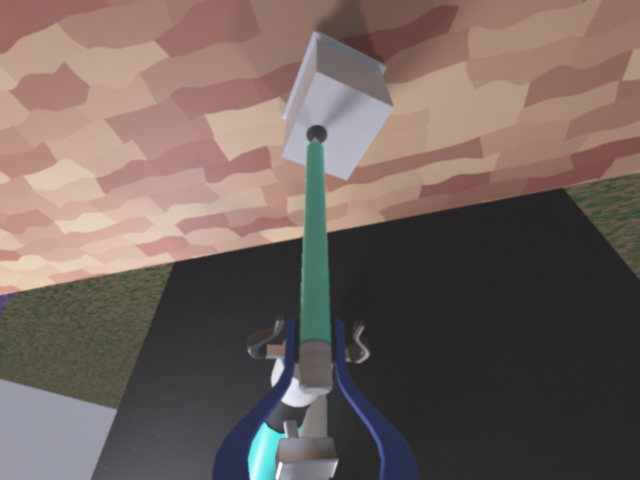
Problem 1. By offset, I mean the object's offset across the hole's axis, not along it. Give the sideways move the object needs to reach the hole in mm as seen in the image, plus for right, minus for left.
+1.1 mm

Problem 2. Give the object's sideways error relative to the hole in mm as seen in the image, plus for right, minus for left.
-1.1 mm

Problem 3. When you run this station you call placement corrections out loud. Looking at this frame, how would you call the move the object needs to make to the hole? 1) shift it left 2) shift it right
2
